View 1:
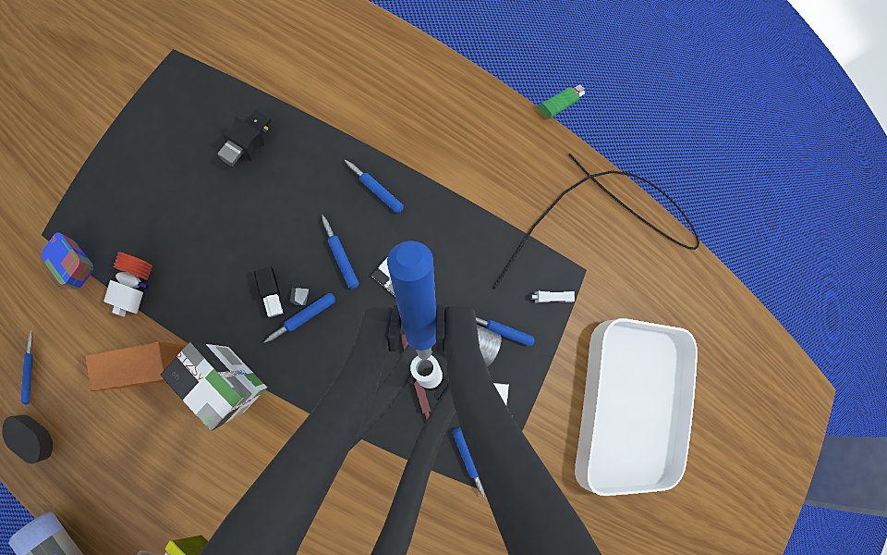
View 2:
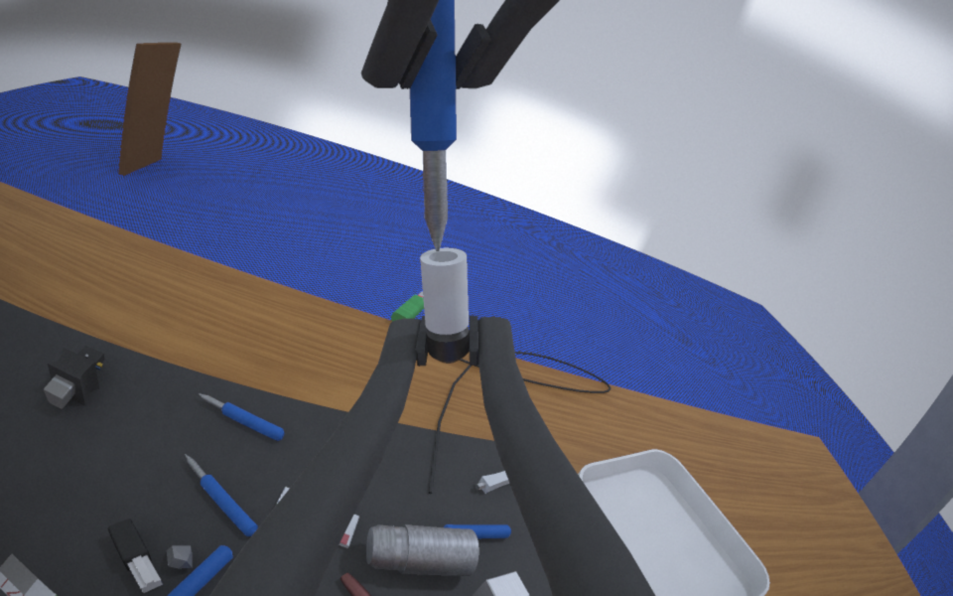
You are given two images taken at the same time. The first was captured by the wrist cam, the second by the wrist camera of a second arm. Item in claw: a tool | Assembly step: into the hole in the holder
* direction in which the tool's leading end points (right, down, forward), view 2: [0.01, 0.94, 0.35]
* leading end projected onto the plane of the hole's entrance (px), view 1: (425, 358)

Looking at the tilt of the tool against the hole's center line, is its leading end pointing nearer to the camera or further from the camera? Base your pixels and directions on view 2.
nearer

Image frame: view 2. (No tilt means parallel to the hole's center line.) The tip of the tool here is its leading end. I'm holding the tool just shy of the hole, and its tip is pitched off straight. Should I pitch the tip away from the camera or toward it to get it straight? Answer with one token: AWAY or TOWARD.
AWAY
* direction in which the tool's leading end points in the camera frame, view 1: [0.01, 0.48, 0.88]
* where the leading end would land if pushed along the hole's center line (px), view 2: (437, 251)
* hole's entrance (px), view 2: (443, 256)
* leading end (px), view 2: (437, 251)
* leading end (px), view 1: (425, 358)
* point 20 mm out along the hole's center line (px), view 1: (416, 354)
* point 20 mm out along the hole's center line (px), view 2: (438, 157)
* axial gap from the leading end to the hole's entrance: 0.2 mm
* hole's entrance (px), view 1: (424, 367)

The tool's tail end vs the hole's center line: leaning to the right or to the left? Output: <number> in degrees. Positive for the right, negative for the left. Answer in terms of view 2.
+1

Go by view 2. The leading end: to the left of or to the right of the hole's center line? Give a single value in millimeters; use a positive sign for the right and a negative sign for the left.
-1.1

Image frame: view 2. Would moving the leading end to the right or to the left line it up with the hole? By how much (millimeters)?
right, 1.1 mm

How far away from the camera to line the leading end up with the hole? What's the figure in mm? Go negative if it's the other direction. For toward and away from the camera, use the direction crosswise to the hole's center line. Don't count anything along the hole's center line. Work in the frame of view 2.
-2.7

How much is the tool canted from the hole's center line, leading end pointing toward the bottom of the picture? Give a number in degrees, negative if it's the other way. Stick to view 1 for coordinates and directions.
+5

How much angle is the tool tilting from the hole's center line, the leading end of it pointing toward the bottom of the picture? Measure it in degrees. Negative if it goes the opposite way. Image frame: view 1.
+5
